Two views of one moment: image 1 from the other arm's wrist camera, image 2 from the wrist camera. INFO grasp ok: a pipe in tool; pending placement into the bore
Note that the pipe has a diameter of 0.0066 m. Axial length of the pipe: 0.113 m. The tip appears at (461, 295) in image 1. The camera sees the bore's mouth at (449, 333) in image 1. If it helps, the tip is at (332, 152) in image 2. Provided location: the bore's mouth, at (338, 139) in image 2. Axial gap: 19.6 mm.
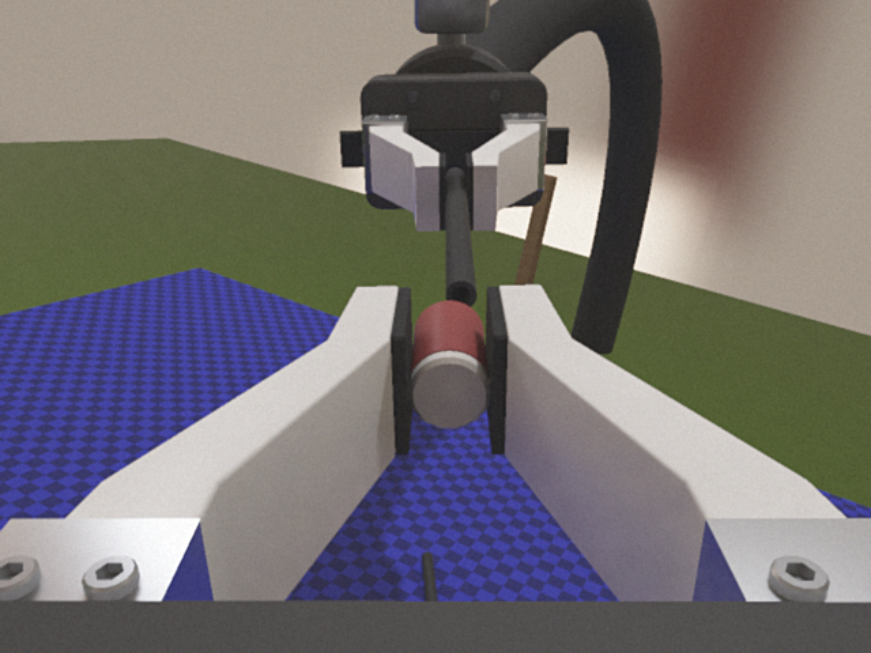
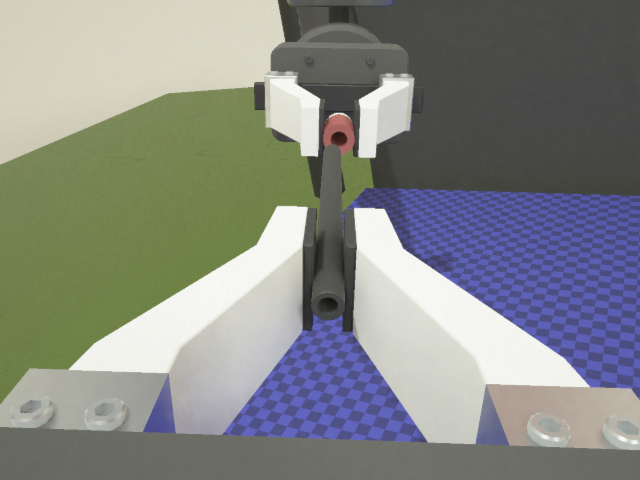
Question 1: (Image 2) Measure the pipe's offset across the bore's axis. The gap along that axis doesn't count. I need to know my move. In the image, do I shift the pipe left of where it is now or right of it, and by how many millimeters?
Right of it, 3 mm
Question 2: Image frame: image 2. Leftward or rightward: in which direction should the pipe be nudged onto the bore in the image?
Rightward
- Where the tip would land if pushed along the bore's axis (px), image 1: (463, 334)
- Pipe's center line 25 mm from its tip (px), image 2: (331, 172)
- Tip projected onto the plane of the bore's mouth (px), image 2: (332, 140)
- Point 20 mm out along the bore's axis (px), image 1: (448, 293)
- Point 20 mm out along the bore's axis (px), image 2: (339, 152)
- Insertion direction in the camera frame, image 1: [-0.02, 0.41, -0.91]
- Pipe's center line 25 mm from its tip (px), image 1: (459, 257)
